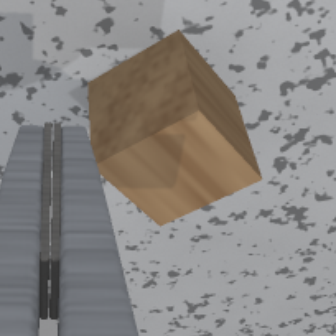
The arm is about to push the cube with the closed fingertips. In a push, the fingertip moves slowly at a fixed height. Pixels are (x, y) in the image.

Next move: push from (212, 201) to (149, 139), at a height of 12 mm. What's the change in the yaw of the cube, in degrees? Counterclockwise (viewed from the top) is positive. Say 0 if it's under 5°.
-40
